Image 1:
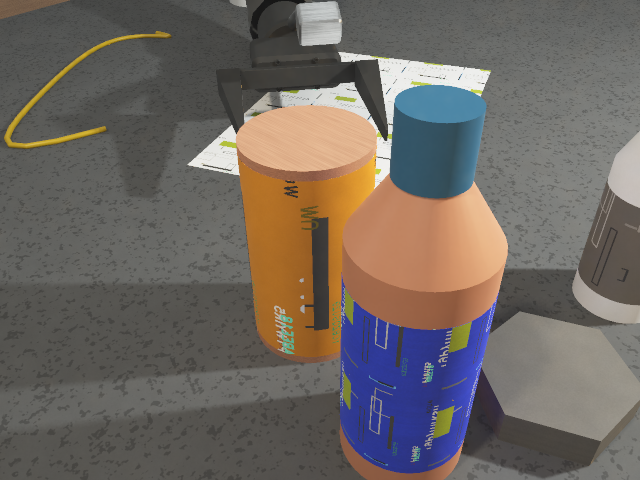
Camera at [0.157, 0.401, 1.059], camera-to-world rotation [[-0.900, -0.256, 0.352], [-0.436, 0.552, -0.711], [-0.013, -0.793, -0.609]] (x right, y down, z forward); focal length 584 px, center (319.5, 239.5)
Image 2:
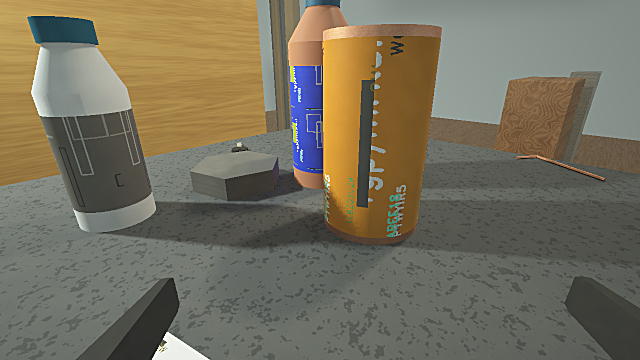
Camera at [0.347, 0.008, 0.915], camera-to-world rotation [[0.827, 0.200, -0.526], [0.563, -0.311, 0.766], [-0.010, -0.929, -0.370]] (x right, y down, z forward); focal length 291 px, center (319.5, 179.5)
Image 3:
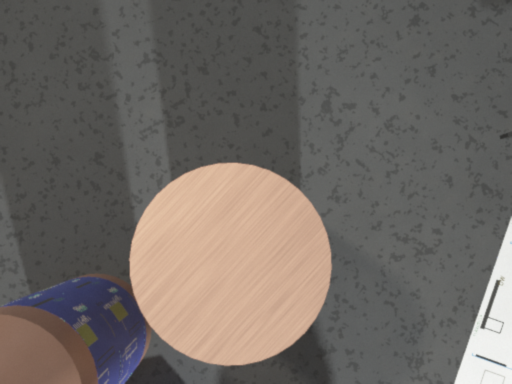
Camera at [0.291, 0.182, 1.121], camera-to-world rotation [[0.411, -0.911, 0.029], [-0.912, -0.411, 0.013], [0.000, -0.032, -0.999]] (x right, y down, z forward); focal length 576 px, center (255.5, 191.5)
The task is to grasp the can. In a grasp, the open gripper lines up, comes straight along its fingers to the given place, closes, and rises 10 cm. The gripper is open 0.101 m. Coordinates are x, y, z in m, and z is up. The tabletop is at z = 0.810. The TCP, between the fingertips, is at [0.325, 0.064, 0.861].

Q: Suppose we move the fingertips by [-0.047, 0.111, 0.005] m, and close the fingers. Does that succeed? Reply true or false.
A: true

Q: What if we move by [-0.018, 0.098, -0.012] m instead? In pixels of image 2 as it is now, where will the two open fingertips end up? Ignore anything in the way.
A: [325, 190] and [505, 189]

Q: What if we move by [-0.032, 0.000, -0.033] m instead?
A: [142, 326] and [424, 325]

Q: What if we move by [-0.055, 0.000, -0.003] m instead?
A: [92, 237] and [372, 235]

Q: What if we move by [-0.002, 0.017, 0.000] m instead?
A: [225, 254] and [554, 253]
